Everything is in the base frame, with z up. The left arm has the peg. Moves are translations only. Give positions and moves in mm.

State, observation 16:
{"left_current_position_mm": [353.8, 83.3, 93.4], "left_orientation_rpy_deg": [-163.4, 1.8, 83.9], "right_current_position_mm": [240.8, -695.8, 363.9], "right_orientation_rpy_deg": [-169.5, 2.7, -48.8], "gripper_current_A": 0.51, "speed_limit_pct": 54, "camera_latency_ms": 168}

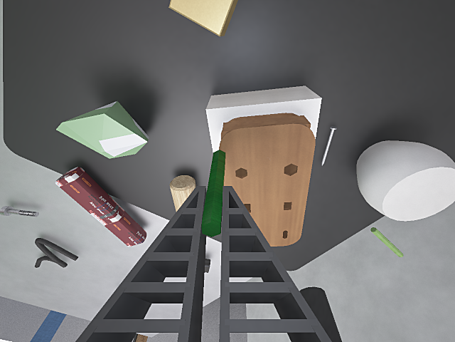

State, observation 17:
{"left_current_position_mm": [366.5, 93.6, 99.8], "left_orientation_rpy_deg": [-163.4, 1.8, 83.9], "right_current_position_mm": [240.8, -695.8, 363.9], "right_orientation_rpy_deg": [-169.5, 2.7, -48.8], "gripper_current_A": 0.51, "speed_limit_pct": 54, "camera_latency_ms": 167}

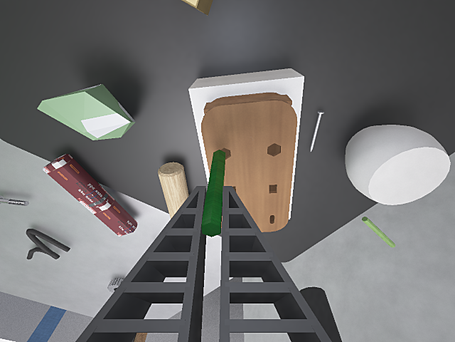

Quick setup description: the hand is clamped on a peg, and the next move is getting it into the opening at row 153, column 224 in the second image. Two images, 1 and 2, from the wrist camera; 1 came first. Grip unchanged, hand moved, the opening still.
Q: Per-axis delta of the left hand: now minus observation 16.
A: [12.7, 10.3, 6.4]
